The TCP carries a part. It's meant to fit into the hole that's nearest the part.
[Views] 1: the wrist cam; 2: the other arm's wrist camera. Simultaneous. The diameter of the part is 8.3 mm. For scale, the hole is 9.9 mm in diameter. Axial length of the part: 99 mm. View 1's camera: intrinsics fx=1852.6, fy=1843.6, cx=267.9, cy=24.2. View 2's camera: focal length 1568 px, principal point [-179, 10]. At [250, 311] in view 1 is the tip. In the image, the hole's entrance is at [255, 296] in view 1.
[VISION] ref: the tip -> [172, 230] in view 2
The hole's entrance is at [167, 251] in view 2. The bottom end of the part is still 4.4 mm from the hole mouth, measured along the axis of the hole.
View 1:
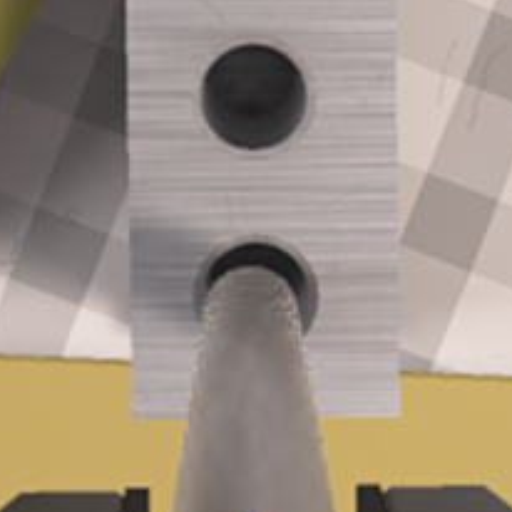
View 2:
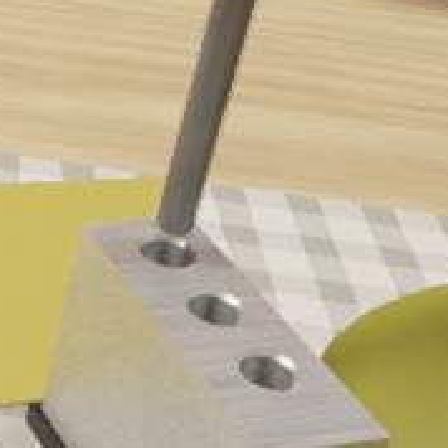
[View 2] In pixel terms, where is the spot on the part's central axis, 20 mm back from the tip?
[195, 142]
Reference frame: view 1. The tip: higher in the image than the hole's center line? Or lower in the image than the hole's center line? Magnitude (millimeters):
Lower, 0.6 mm
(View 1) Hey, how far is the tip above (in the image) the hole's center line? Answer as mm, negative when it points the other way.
-0.6
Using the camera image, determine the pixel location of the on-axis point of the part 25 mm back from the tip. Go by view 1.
[251, 360]
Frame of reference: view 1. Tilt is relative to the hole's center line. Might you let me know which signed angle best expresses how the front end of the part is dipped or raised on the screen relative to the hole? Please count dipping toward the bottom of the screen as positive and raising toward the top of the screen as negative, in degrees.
+1.7°
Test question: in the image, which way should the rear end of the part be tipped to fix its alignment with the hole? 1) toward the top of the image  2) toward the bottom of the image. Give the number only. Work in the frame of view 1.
2
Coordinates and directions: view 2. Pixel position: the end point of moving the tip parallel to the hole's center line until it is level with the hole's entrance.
[167, 249]
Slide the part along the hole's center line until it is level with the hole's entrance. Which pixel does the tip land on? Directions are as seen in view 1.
[250, 303]
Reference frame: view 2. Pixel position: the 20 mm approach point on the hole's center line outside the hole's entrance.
[188, 163]
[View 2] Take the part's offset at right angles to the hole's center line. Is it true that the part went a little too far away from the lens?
Yes
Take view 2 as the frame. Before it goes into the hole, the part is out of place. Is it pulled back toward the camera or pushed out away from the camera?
Pushed out
